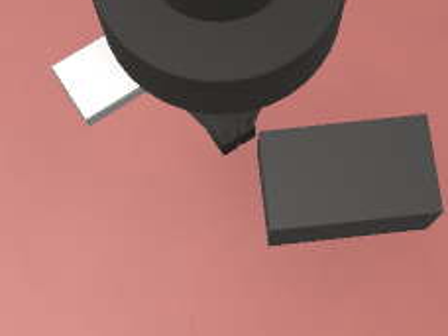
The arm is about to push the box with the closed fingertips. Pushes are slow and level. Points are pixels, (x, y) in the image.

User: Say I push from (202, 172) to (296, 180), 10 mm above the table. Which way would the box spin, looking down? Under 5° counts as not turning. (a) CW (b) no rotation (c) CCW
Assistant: b
